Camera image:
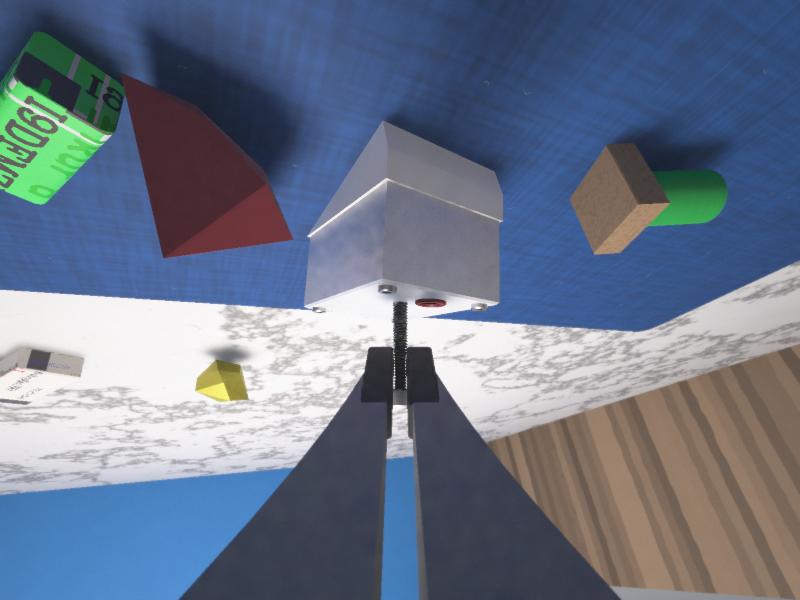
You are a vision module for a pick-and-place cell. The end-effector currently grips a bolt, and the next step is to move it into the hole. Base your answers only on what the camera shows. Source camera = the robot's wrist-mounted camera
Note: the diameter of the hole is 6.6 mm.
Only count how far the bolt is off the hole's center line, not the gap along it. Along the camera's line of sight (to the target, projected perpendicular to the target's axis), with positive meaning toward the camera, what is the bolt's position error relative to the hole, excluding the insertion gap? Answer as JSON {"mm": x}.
{"mm": 3.8}
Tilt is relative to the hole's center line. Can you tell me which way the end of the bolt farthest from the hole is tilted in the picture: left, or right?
Right
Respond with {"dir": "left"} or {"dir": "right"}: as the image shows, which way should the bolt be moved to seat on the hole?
{"dir": "right"}
